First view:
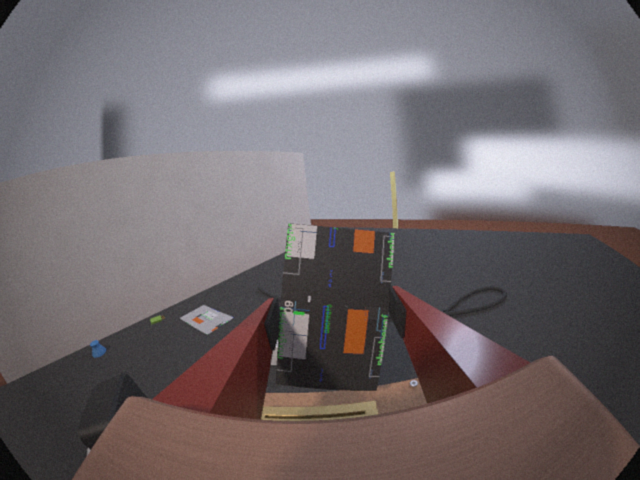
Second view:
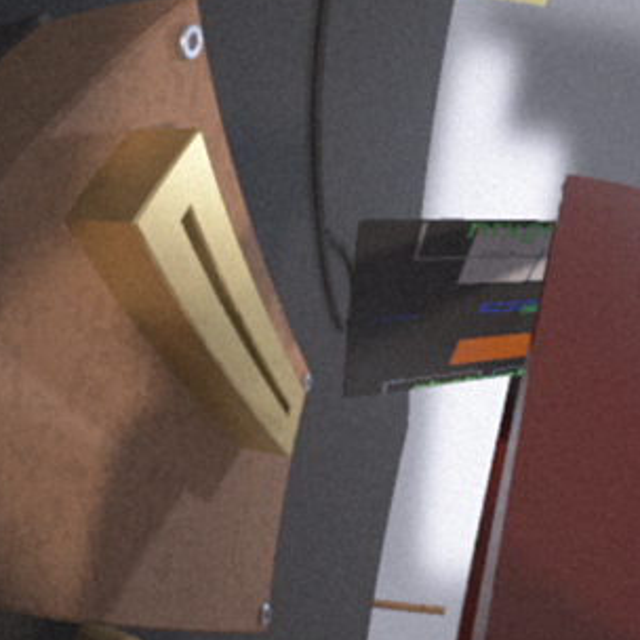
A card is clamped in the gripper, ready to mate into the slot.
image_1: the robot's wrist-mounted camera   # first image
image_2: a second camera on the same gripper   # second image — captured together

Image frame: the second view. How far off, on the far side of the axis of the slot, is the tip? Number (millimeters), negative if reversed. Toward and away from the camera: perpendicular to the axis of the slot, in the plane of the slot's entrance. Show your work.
The second view: tip at (347, 330), slot at (247, 339)
The first view: tip at (326, 389), slot at (313, 416)
Let g be the gap along the axis, d the offset away from the second view's camera, and s the offset downward in the second view
s ≈ -3.6 mm
In the second view it looks 17.4 mm out along the axis: 0.91 g + 0.42 d + 0.01 s = 17.4
In the first view it looks 9.9 mm across the axis (right is positive): 0.95 d + 0.3 s = 9.9
Solving: g = 13.8 mm, d = 11.6 mm
So: 11.6

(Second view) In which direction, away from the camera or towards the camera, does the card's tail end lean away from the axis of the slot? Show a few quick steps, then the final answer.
If it were straight, the card would be seen about 76° from end-on
It's seen about 96° from end-on
Its tail end leans 96 - 76 = 20° away from the camera, so its tip points towards the camera
So: away
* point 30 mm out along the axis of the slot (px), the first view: (305, 383)
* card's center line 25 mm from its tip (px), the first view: (331, 347)
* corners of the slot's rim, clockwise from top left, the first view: (265, 414), (364, 410), (365, 413), (264, 417)
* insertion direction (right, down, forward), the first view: [0.10, 0.97, 0.22]
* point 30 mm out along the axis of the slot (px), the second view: (429, 363)
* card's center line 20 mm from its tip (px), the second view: (453, 321)
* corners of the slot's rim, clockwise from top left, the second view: (190, 208), (291, 405), (288, 415), (182, 221)
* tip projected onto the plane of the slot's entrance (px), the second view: (276, 321)
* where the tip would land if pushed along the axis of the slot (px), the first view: (328, 403)
